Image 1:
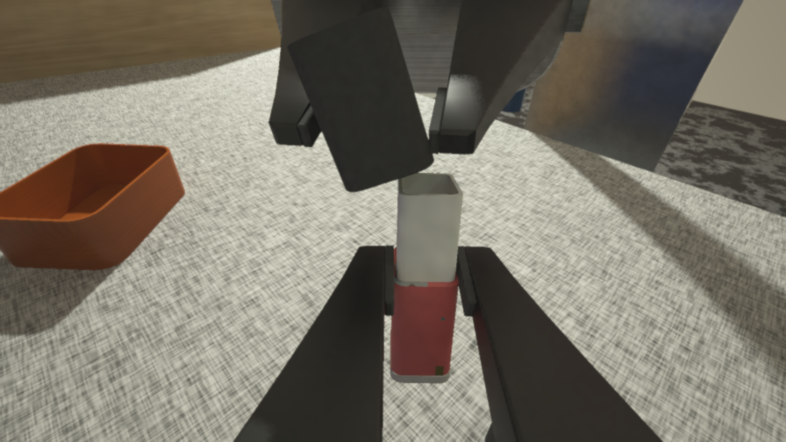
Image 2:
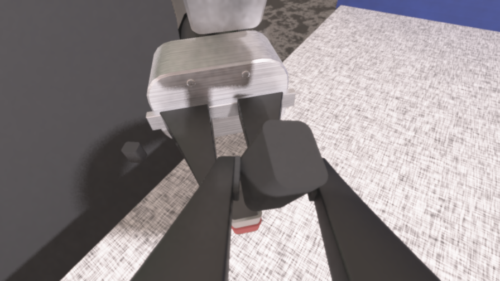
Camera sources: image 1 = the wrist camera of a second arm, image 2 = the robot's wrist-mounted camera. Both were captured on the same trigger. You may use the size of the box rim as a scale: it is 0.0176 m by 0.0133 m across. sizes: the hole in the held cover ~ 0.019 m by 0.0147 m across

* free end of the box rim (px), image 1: (428, 183)
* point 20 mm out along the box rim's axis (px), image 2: (240, 184)
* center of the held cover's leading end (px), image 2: (261, 181)
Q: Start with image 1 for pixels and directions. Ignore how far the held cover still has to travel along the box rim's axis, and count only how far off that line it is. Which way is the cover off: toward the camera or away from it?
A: Toward the camera, 4.3 mm.
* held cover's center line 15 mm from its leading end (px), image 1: (364, 94)
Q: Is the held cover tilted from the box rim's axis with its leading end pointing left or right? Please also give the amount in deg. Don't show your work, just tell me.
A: right, 19.6 degrees
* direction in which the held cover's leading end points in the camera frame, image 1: [0.32, 0.87, 0.38]
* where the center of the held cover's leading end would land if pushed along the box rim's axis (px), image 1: (389, 187)
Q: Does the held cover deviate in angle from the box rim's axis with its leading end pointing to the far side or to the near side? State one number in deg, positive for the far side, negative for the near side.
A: 2.3
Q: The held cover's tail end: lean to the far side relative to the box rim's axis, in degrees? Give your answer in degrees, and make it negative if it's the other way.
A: -2.3
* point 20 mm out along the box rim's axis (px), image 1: (433, 88)
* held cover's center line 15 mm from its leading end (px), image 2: (278, 166)
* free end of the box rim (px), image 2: (242, 197)
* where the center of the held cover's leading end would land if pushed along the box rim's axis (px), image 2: (261, 184)
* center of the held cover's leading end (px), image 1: (390, 166)
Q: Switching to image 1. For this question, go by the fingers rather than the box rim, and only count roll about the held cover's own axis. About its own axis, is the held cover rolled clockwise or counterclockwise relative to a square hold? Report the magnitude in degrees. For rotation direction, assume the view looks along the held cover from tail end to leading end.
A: counterclockwise, 12.3 degrees
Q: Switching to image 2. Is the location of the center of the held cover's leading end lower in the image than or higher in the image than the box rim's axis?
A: higher
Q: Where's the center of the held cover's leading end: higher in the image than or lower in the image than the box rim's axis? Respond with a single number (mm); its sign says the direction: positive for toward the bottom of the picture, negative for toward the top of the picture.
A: -5.4
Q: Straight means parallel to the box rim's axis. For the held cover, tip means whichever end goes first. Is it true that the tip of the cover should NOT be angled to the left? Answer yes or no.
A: yes
